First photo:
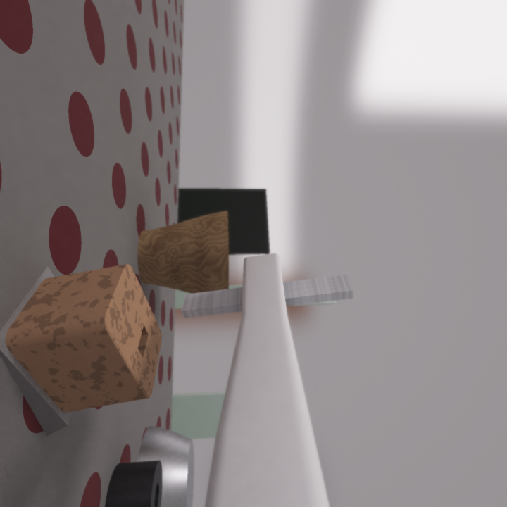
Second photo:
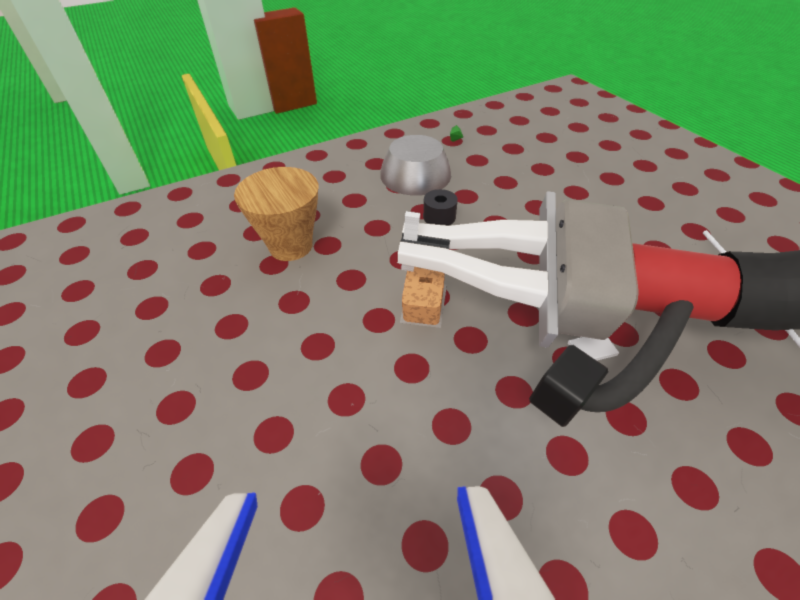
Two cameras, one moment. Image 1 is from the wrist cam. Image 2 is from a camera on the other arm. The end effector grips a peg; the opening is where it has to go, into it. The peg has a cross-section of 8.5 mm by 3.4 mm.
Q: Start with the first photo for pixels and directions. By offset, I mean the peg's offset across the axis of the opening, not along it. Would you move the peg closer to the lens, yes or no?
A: Yes
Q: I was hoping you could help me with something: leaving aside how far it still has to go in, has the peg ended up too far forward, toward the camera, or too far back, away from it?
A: back
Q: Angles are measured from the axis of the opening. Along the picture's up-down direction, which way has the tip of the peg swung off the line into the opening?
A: Upward
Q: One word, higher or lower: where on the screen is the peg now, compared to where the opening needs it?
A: higher
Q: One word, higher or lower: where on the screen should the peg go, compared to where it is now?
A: lower
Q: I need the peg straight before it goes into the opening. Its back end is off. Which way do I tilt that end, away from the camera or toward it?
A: Away from the camera.
